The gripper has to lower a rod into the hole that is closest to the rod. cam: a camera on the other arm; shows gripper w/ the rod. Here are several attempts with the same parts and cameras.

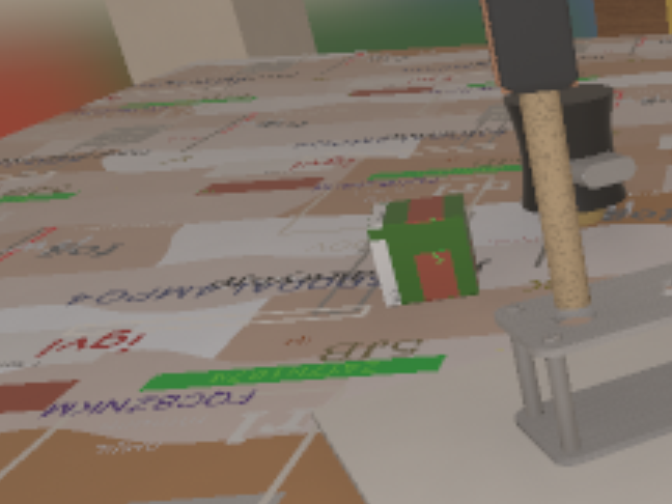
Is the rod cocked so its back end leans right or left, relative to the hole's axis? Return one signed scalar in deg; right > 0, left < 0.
0
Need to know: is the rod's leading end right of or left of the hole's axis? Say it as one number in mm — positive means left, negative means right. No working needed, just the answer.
0.0
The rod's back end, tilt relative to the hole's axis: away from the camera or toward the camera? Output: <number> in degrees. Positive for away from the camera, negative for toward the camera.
0
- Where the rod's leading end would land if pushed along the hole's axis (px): (575, 316)
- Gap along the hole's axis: 3.6 mm

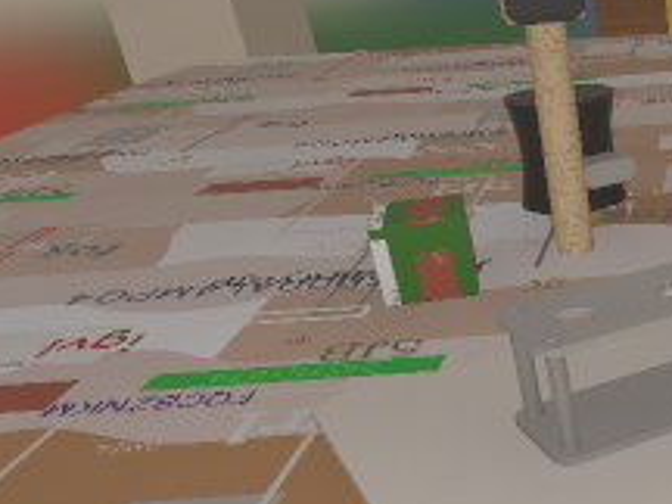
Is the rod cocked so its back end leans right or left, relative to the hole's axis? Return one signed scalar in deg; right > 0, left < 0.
1
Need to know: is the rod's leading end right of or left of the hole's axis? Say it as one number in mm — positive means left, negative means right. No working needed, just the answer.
-2.8
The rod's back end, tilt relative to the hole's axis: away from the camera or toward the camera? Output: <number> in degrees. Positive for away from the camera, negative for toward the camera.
5
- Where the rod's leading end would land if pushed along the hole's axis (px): (586, 315)
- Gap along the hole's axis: 17.4 mm

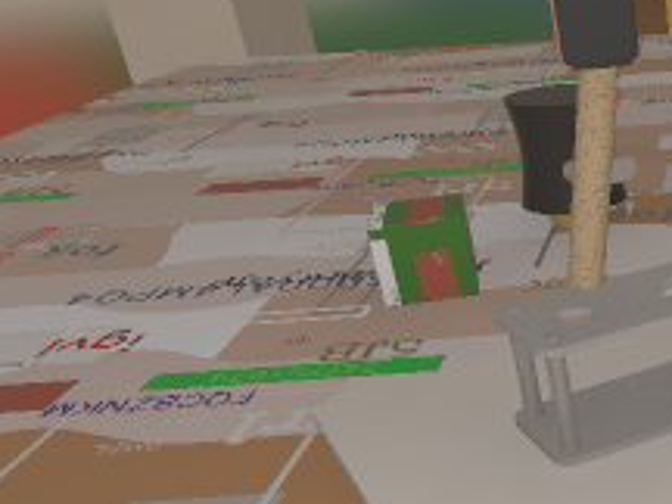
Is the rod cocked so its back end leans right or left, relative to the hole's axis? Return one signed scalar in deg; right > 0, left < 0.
12
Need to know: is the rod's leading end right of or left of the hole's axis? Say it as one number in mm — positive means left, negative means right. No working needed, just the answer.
-4.0
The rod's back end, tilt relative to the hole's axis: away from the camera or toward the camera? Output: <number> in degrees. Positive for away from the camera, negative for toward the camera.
1
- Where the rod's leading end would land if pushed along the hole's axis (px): (590, 313)
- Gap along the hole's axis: 8.2 mm

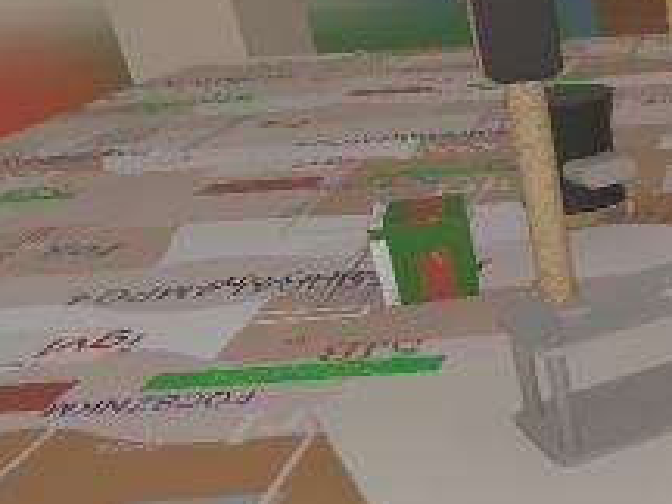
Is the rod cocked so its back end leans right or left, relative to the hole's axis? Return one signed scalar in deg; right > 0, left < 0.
0
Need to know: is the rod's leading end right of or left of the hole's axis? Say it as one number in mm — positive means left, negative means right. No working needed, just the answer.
3.1
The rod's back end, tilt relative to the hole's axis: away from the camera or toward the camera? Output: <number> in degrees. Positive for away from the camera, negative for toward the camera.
0
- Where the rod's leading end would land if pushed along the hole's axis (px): (563, 318)
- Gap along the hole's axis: 6.1 mm

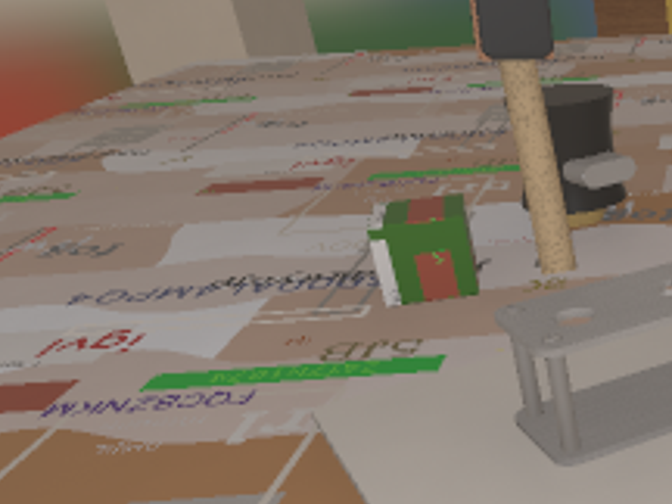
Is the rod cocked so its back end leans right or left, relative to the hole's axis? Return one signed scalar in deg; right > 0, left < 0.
-2
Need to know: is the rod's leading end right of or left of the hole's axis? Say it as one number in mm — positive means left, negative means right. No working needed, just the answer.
2.0
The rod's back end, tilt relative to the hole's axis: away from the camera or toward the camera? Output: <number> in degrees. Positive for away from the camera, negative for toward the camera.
19
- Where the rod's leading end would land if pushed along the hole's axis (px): (565, 303)
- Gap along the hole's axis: 8.6 mm

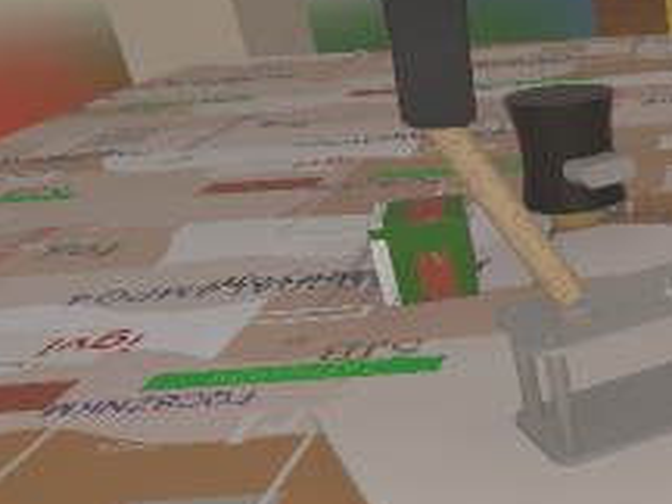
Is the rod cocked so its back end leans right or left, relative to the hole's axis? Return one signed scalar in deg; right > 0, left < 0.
-28
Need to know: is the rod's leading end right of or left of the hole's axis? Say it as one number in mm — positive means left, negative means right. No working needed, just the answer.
-0.3
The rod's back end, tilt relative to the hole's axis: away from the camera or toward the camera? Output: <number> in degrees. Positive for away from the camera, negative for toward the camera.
20
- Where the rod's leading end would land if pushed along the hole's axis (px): (576, 314)
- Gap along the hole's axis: 3.4 mm
